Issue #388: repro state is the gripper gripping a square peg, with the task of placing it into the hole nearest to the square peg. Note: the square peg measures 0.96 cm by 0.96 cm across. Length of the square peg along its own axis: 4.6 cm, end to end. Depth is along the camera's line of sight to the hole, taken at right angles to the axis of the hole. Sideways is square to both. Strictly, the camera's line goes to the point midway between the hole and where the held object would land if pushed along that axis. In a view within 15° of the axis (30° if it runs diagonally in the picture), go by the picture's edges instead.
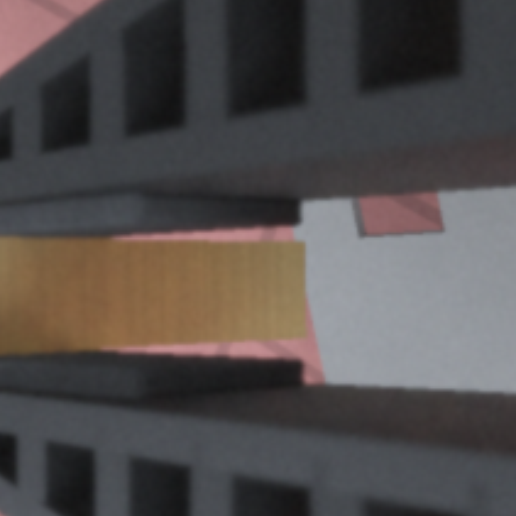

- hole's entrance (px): (391, 191)
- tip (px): (264, 290)
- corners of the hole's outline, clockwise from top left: (340, 152), (427, 141), (445, 232), (358, 238)
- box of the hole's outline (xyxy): [340, 141, 445, 238]
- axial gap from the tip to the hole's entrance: 23 mm
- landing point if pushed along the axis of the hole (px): (388, 227)

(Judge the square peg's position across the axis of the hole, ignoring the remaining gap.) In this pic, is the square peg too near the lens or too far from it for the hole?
Too far

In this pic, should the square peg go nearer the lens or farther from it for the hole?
Nearer

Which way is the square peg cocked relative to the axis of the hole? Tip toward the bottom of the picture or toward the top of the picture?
down

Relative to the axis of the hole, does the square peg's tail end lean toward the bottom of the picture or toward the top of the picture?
up

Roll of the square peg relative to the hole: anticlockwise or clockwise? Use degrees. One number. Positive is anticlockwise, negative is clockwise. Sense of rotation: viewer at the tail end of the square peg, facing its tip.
-1

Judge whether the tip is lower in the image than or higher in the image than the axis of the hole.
lower

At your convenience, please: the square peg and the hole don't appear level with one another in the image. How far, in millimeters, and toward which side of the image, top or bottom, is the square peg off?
Toward the bottom, 3 mm
